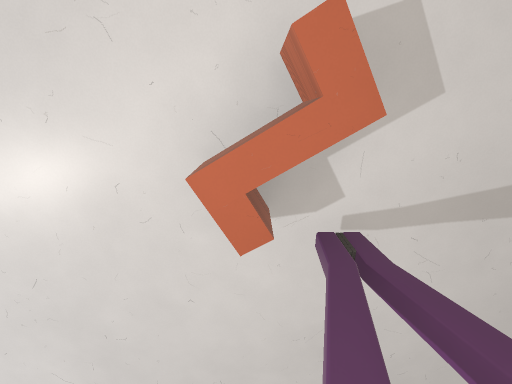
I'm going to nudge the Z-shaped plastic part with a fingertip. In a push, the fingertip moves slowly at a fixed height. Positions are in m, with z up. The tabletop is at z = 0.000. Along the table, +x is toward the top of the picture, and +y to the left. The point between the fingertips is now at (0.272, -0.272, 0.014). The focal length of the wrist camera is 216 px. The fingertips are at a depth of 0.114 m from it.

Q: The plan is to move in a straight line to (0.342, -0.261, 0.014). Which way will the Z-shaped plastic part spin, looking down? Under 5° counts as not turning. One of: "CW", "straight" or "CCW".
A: CCW

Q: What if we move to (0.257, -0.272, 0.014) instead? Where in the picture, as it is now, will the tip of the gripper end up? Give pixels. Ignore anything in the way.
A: (334, 263)
